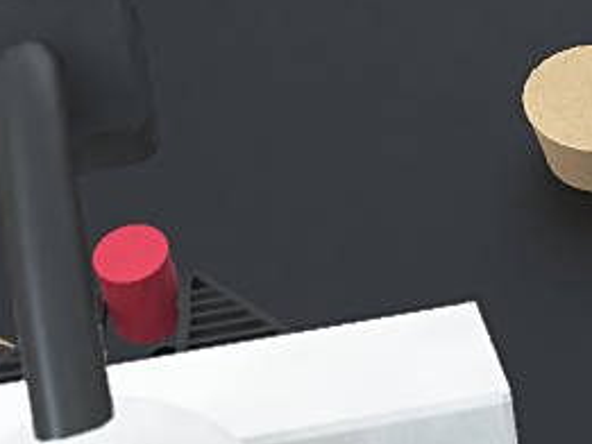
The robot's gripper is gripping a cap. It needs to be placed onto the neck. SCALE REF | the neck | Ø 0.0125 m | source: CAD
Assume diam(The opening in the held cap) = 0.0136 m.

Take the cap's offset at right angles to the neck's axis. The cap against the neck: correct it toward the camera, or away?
toward the camera
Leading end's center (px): (149, 315)
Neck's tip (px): (166, 361)
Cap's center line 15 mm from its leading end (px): (137, 276)
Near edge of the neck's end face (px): (171, 380)
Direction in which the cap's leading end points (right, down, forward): [0.10, 0.76, 0.65]
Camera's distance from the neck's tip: 48.6 cm
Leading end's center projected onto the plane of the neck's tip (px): (159, 356)
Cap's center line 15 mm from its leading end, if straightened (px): (139, 276)
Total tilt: 2 degrees
